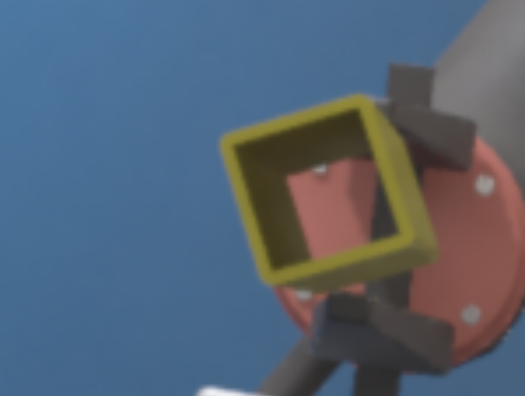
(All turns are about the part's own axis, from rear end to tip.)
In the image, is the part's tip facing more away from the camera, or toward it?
Toward
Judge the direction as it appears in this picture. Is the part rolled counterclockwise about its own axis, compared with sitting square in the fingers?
Yes
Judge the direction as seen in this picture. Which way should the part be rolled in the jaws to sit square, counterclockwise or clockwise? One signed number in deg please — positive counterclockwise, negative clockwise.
-24.2
